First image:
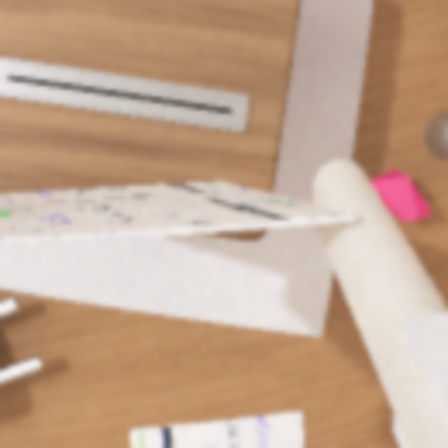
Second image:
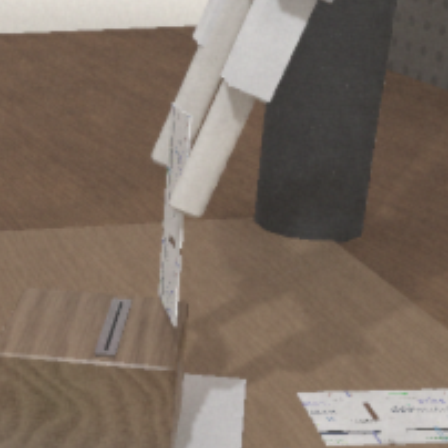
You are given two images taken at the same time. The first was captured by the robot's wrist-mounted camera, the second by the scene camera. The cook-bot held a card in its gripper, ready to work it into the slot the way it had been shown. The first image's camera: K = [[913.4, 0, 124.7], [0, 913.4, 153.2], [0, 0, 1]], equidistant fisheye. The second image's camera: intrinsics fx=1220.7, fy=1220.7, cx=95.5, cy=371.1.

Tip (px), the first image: [105, 190]
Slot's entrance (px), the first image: [119, 94]
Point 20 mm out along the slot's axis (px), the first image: [116, 88]
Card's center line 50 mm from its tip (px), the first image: [134, 209]
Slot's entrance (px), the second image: [113, 325]
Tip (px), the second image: [166, 310]
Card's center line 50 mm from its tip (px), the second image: [175, 195]
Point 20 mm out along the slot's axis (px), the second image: [115, 282]
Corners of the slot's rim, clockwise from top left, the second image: [119, 302], [123, 302], [107, 350], [103, 349]
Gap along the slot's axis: 8.9 mm
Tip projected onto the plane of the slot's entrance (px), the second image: [165, 329]
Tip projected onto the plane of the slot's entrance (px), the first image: [107, 188]

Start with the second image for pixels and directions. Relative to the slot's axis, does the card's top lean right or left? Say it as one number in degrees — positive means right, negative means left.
1

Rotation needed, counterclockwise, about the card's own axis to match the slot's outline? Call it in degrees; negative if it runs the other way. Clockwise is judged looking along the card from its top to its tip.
-12

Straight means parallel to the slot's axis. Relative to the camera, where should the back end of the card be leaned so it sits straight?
Toward the camera

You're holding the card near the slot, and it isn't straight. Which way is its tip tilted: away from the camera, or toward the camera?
toward

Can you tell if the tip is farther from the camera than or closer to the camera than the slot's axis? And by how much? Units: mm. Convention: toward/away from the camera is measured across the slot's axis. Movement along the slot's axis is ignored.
Closer, 1.4 mm

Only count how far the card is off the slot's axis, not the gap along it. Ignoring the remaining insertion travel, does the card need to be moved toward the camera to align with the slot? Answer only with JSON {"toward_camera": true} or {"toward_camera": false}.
{"toward_camera": false}

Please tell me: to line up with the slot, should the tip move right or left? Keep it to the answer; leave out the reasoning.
Left

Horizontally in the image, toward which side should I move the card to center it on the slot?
The left.
